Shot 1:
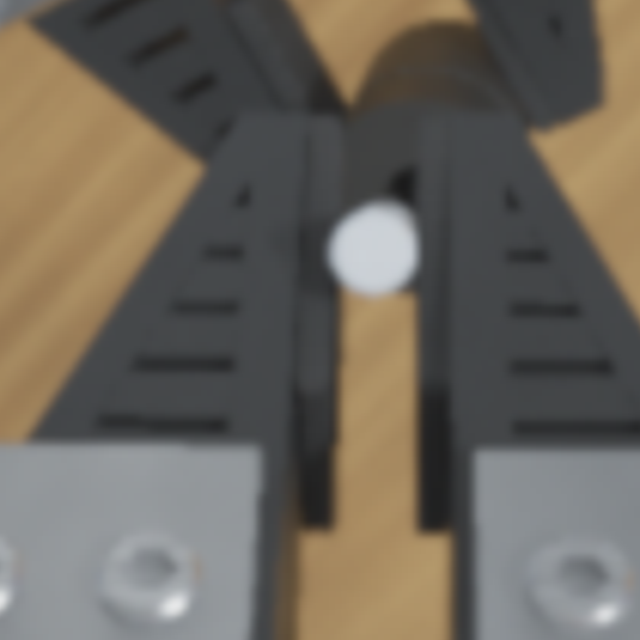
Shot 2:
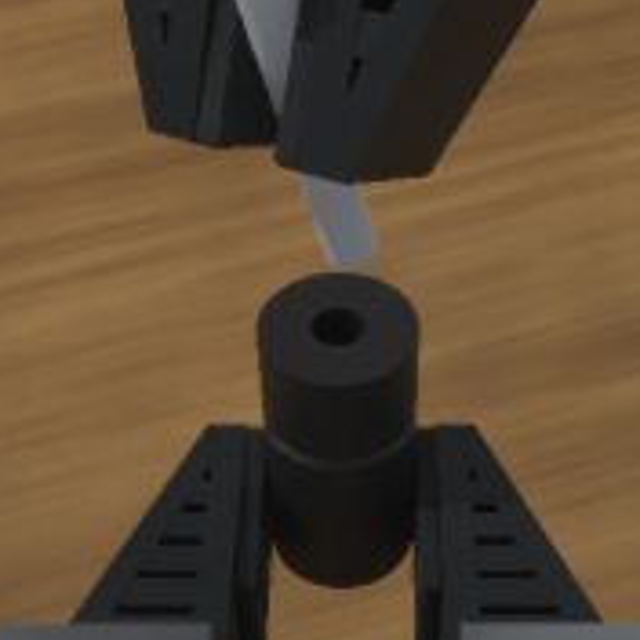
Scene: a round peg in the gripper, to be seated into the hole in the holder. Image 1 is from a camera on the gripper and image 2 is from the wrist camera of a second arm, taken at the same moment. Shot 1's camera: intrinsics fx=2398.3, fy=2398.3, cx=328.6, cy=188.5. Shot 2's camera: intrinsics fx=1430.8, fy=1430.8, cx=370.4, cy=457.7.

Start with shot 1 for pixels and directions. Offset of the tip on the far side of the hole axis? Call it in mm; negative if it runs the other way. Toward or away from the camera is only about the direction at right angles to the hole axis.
0.4
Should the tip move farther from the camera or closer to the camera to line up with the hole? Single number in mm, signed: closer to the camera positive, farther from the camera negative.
0.4
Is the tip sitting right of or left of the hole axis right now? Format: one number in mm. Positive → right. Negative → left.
-1.4
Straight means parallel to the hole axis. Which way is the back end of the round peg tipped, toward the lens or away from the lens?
Toward the lens
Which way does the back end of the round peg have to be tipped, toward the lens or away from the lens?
Away from the lens
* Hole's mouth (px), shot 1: (418, 198)
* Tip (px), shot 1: (384, 236)
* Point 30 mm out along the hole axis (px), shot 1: (374, 344)
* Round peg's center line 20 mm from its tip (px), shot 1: (378, 245)
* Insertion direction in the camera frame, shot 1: [0.12, -0.26, 0.96]
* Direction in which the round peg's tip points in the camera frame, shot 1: [0.04, -0.01, 1.00]
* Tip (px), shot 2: (351, 250)
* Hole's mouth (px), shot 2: (337, 326)
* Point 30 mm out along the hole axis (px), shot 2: (330, 5)
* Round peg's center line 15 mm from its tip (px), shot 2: (309, 118)
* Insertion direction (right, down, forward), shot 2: [0.00, 0.66, 0.75]
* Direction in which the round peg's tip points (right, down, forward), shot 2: [0.19, 0.49, 0.85]
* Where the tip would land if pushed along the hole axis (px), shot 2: (352, 332)
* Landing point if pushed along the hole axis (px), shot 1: (397, 198)
